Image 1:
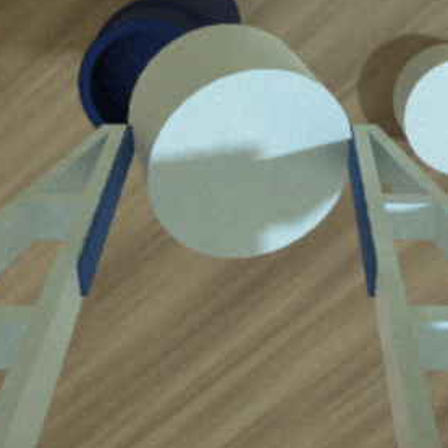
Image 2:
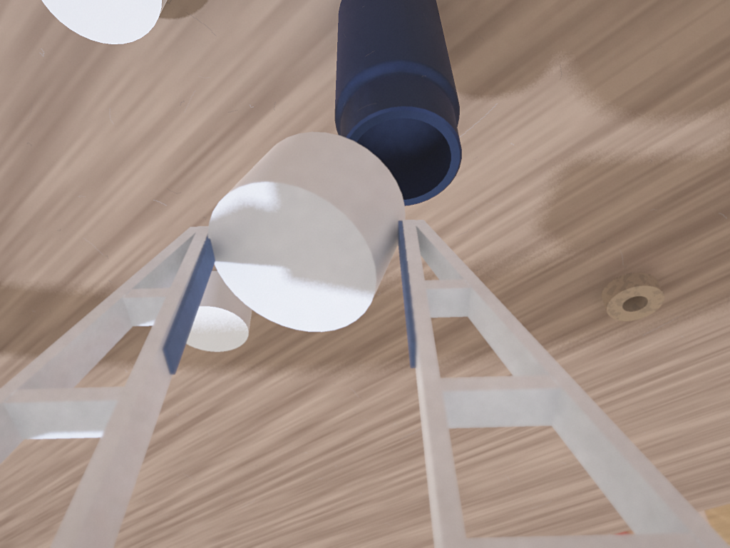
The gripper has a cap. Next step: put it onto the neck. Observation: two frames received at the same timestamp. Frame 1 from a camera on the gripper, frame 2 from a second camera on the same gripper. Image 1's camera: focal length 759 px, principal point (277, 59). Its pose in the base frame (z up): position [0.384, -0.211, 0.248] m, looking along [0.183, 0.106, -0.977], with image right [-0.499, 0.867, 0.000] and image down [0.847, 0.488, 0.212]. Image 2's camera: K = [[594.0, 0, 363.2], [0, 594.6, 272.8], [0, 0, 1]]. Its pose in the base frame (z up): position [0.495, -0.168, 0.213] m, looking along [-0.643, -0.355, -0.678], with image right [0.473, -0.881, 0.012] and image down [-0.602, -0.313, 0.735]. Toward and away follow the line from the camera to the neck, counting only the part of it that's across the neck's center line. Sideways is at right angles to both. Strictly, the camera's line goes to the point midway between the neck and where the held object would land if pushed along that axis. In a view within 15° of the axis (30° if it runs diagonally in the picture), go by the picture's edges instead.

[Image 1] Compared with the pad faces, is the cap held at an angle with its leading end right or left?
left
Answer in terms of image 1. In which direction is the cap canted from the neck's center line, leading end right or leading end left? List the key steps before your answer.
Leading end at (221, 110)
20 mm back along its center line: (253, 165)
If it were straight, that would be at (211, 147)
The difference has a component of 45.9 px right
At about 6.58 px/mm, that's 45.9 / 6.58 = 7.0 mm
Its rear end leans asin(7.0 / 20) = 20° that way, so its leading end points left
Answer: left
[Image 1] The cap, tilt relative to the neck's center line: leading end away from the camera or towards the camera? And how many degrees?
towards, 1 degree
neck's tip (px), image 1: (146, 87)
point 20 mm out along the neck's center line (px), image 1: (126, 116)
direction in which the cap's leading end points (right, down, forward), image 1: [-0.31, -0.36, 0.88]
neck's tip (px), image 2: (401, 161)
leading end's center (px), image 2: (329, 205)
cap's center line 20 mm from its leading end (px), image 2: (291, 261)
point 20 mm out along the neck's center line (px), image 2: (406, 222)
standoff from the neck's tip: 14.7 mm
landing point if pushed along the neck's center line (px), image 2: (331, 162)
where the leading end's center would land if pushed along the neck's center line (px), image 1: (226, 89)
